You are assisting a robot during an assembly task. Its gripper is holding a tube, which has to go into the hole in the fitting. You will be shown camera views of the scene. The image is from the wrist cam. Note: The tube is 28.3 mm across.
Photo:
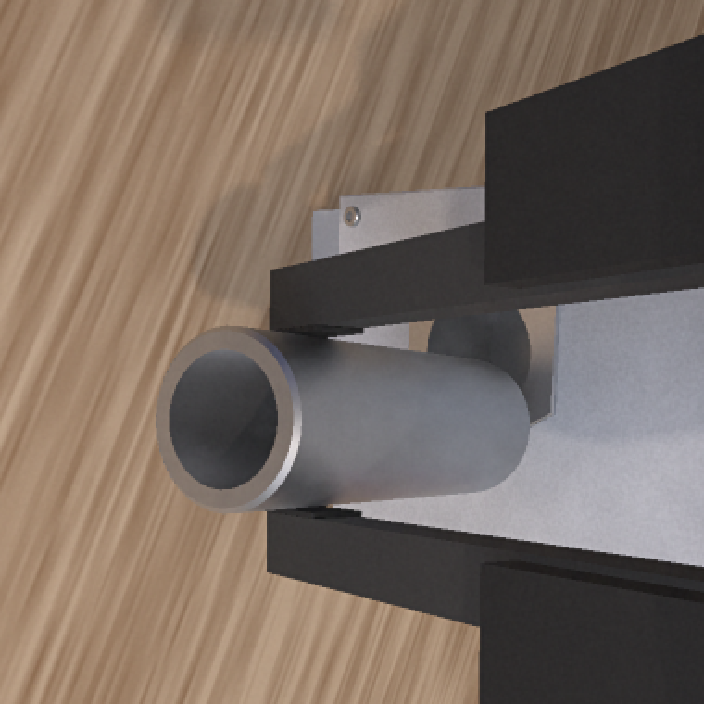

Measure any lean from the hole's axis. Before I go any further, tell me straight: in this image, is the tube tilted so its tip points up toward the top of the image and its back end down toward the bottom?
No

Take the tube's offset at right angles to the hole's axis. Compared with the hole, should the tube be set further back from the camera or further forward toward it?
Further back

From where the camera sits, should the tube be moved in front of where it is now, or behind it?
behind

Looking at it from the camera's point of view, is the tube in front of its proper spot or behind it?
front

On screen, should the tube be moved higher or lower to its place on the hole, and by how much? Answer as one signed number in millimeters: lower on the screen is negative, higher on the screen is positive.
+16 mm

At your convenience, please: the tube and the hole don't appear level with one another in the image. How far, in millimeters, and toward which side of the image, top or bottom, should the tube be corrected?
Toward the top, 16 mm

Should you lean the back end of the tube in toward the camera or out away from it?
away

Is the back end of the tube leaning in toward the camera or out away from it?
toward

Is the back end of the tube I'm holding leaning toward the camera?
Yes.
